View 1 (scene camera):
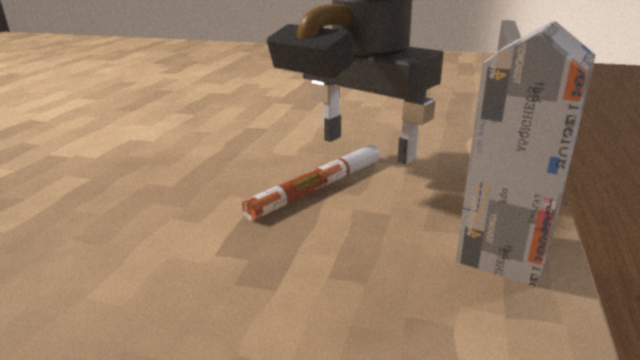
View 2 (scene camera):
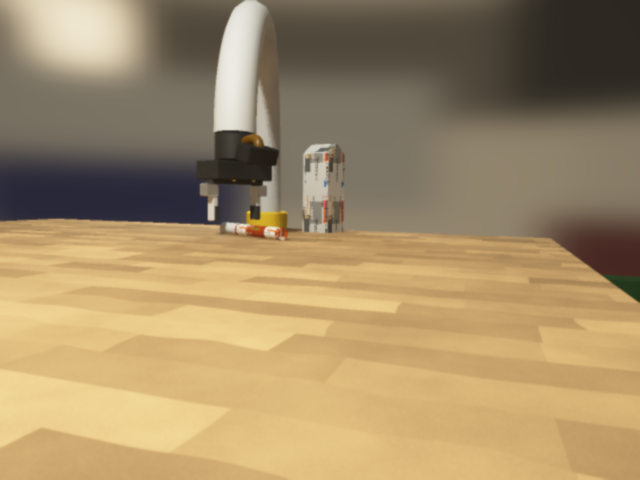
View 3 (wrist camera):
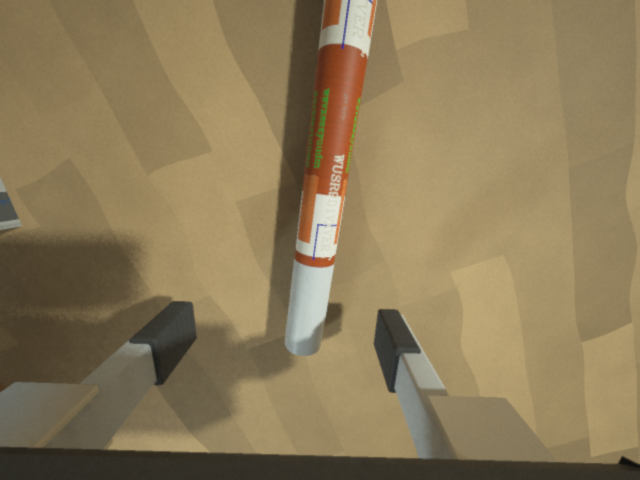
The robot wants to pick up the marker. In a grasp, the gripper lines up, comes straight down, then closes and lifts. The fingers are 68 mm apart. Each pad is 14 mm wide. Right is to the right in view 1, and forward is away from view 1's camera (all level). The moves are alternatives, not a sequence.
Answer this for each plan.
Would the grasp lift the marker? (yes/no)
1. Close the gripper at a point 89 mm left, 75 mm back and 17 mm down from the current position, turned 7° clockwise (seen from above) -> yes
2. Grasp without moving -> no
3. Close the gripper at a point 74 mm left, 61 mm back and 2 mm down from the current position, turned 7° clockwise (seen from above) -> no
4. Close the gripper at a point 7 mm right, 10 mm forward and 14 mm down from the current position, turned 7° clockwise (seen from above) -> yes
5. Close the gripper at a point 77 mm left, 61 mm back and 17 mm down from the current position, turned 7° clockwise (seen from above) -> yes
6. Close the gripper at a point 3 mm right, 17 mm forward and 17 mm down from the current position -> yes
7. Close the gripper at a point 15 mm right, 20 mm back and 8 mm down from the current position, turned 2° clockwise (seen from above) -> no
